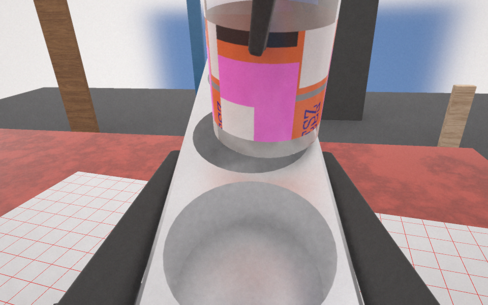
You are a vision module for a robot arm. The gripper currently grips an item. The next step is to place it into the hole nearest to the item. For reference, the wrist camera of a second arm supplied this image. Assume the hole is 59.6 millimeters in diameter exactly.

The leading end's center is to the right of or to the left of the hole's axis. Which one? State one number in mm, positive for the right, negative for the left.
7
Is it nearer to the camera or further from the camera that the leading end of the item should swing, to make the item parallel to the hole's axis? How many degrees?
further, 3°
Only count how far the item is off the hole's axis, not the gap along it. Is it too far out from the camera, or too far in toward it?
Too far out from the camera, 2 mm.
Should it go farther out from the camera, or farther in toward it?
Farther in toward the camera, 2 mm.
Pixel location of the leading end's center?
(265, 128)
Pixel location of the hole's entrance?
(251, 132)
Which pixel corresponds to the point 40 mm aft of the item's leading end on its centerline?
(269, 50)
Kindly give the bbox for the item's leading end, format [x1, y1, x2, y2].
[218, 105, 313, 157]
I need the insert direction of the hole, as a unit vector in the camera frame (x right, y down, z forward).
[0.00, 0.76, 0.65]
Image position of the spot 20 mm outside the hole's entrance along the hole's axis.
(251, 98)
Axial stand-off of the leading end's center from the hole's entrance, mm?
1 mm
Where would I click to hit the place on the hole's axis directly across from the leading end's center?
(251, 130)
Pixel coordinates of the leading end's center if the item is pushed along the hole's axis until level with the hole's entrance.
(265, 130)
